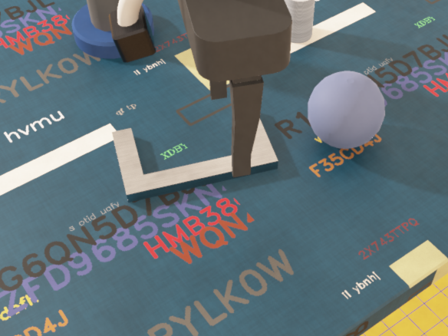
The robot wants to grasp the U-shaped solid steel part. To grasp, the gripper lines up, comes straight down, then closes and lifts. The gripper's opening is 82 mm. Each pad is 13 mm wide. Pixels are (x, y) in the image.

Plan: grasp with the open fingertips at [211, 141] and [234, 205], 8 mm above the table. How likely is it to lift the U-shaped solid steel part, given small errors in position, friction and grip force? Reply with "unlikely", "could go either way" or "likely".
could go either way
